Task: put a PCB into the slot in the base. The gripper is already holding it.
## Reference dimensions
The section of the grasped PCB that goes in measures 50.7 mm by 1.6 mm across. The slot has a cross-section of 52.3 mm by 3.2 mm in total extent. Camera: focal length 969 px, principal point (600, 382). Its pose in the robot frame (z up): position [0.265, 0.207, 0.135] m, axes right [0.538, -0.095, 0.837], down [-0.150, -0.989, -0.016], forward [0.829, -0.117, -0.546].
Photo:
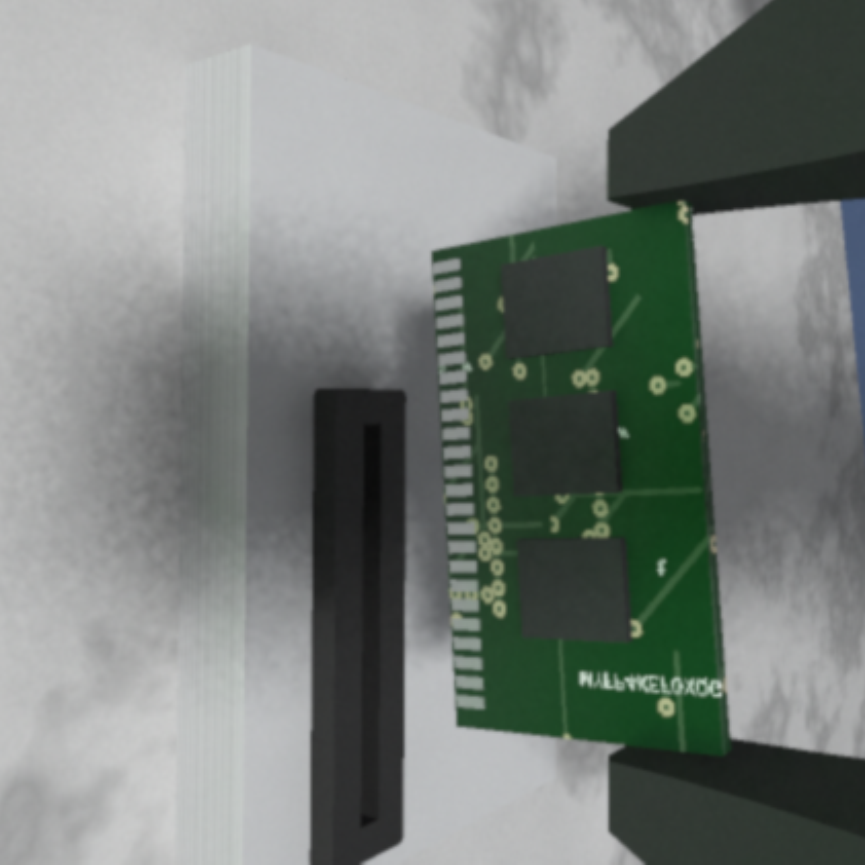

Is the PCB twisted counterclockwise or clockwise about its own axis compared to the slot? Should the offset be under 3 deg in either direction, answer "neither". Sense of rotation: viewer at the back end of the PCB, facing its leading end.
neither
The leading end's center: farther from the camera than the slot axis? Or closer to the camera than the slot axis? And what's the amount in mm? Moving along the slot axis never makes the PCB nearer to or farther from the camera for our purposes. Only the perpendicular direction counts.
Closer, 16.2 mm
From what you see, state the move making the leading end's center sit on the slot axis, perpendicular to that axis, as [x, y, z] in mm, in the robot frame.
[8.7, -21.8, 0.0]
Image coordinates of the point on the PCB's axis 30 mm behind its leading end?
(701, 472)
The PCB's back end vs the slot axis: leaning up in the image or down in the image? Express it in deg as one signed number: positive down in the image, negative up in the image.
-5
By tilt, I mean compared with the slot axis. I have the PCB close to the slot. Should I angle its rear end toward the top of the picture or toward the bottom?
Bottom
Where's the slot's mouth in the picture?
(371, 622)
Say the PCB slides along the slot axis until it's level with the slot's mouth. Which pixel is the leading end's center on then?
(296, 476)
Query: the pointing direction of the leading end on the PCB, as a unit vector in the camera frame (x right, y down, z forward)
[-0.86, 0.09, 0.50]
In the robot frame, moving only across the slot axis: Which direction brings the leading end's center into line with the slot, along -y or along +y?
-y
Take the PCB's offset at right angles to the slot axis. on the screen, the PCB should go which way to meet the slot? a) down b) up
a
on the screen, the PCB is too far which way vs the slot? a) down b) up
b
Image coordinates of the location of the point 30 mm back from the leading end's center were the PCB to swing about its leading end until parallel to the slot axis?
(695, 497)
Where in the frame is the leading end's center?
(447, 484)
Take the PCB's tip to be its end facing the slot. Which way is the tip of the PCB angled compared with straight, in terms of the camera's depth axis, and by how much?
Toward the camera, 2°
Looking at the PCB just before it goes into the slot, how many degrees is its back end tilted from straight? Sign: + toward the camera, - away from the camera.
-2°
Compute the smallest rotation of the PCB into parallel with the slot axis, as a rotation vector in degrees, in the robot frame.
[4, -4, 0]
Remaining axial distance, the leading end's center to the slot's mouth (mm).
24.4 mm
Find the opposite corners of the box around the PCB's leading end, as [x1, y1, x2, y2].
[430, 256, 464, 721]
